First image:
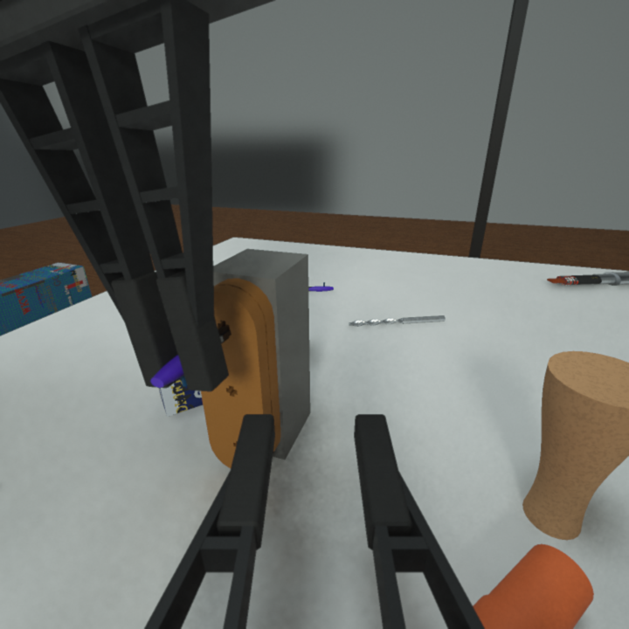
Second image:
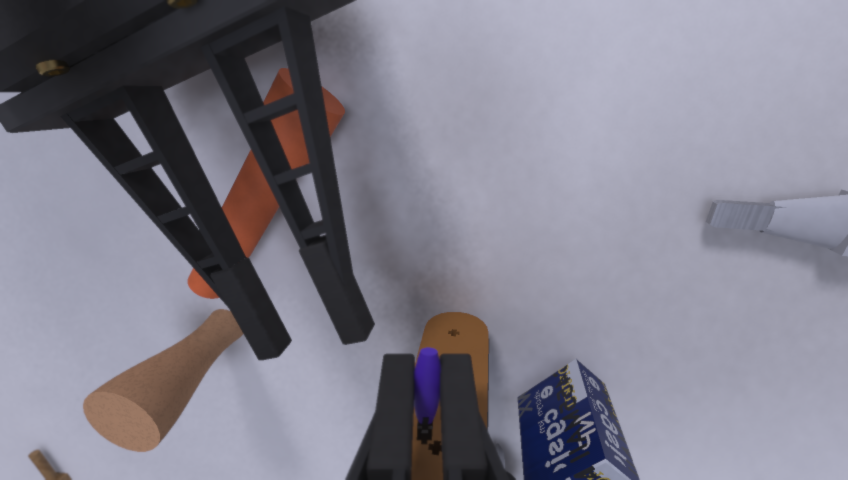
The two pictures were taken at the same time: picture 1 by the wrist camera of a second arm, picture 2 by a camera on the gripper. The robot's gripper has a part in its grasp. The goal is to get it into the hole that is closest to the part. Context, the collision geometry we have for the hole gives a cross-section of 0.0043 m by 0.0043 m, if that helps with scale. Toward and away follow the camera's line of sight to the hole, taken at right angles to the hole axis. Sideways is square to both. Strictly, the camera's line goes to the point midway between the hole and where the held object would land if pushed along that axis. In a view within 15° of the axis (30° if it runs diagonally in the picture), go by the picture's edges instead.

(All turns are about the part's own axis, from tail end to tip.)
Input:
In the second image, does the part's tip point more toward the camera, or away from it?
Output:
away
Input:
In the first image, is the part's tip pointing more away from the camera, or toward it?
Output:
away
